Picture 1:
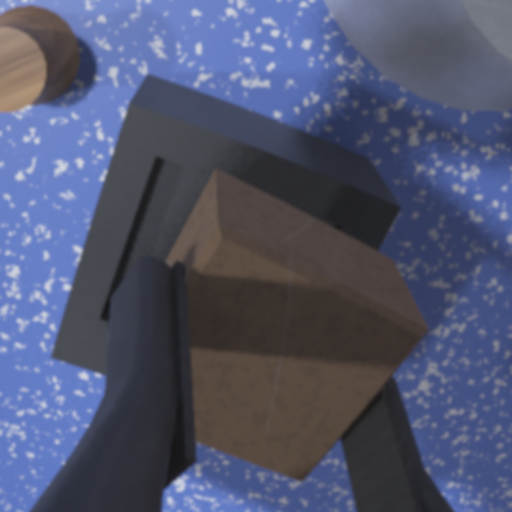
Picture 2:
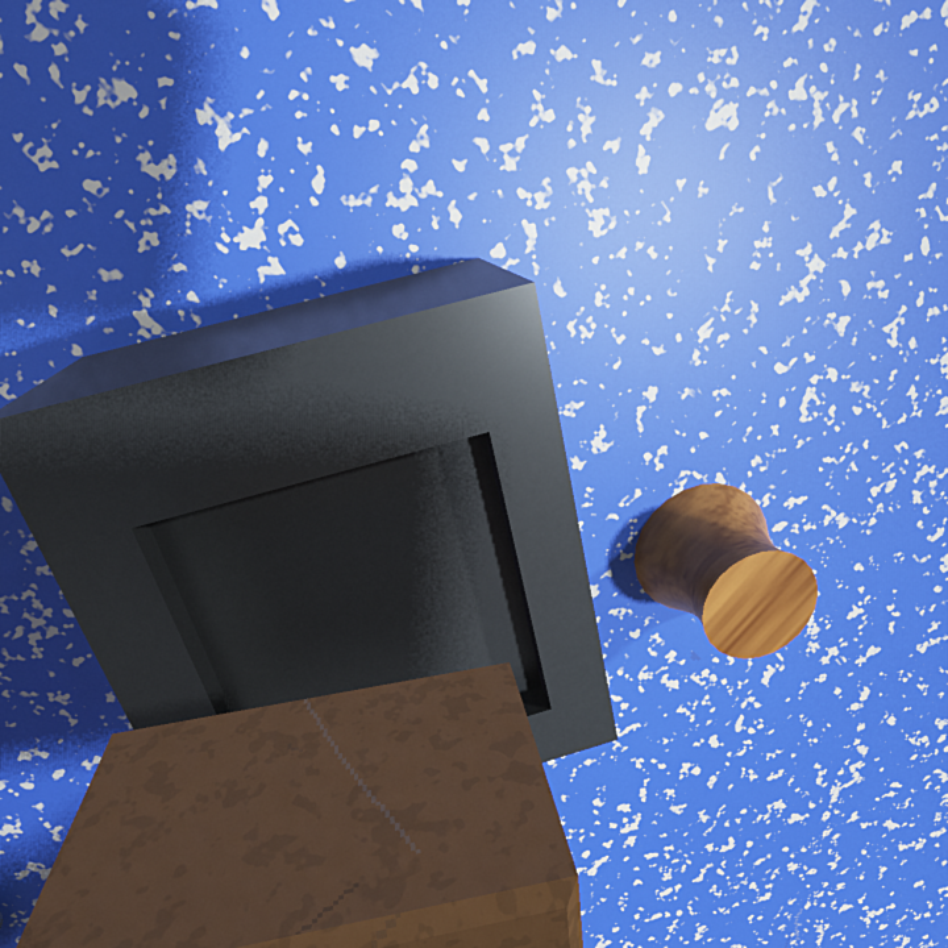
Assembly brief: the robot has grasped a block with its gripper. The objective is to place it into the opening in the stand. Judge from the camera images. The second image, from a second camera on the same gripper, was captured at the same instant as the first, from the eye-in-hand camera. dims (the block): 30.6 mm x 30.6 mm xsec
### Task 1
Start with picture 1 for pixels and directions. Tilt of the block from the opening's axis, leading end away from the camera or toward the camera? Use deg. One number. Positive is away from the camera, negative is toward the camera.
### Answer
0
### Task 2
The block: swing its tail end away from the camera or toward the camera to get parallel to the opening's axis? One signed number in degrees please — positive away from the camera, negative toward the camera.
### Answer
0
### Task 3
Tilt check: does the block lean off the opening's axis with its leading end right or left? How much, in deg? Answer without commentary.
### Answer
left, 1 deg
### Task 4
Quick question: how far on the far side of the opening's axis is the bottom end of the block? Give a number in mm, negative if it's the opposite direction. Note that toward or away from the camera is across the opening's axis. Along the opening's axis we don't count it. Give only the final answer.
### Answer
-5.8
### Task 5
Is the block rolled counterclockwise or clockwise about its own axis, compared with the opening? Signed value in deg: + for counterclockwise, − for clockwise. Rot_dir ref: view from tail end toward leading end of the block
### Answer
-6
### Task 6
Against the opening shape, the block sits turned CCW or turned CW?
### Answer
CW
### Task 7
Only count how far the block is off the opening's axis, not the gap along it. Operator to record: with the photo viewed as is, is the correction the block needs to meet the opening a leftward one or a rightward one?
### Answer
Leftward
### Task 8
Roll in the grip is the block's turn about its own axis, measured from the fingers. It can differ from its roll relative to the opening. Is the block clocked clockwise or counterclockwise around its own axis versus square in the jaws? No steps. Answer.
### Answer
counterclockwise
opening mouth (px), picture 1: x=215, y=273
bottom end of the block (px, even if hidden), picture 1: x=257, y=292
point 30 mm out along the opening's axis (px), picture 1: x=212, y=369
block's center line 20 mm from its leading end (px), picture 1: x=267, y=369
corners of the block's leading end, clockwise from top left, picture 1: x=218, y=174, x=383, y=259, x=288, y=390, x=136, y=326
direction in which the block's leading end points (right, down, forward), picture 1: [0.07, -0.56, 0.83]
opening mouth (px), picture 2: x=363, y=628
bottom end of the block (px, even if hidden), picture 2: x=349, y=831
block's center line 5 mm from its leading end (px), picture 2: x=349, y=882
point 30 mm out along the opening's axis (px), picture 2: x=378, y=870
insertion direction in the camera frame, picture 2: [-0.17, -0.36, 0.92]
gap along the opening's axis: 18.0 mm
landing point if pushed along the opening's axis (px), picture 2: x=347, y=699
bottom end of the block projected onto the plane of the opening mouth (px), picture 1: x=253, y=244
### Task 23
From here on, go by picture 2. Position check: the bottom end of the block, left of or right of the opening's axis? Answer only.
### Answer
left
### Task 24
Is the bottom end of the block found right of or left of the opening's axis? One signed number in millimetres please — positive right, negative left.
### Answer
-2.1
